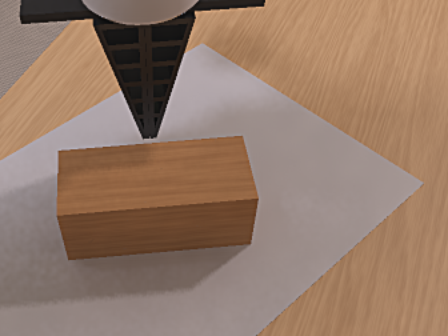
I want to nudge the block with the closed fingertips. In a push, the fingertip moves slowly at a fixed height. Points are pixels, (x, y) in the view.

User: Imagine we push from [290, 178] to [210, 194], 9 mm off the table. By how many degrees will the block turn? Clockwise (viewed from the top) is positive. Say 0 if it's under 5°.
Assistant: 0
